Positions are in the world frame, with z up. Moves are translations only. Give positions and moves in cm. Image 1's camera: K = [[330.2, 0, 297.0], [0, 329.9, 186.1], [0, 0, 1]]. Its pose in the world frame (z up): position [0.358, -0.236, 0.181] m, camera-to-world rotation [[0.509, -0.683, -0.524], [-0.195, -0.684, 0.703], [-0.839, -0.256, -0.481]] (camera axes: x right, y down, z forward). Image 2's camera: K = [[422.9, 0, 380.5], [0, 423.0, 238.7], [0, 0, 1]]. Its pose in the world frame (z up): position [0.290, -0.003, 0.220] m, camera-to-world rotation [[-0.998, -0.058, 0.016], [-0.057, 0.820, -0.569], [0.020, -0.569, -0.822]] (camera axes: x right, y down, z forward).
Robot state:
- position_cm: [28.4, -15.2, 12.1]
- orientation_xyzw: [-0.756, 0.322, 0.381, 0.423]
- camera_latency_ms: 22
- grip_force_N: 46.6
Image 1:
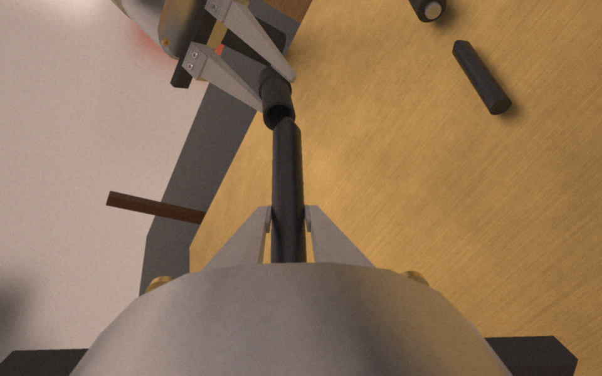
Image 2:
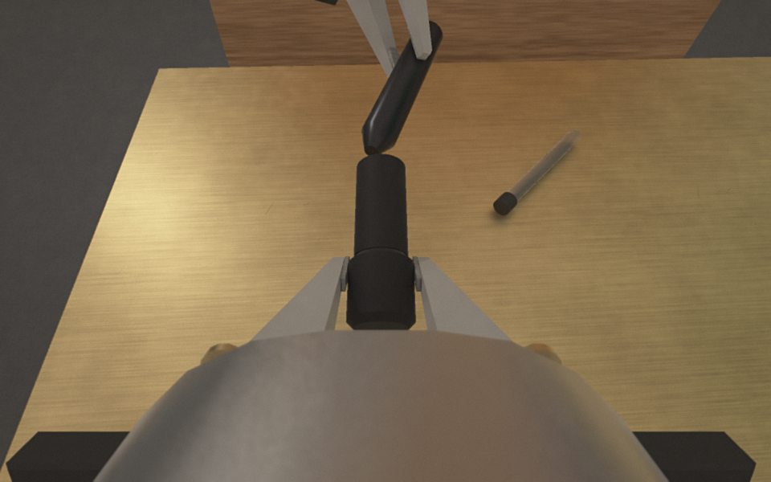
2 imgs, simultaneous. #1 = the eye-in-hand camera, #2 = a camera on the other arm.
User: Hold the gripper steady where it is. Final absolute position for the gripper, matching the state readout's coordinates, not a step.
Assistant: [28.4, -15.2, 12.1]
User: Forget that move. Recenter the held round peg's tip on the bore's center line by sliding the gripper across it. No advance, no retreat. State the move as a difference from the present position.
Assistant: [-0.3, 0.0, 0.2]
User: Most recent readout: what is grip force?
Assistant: 46.6 N
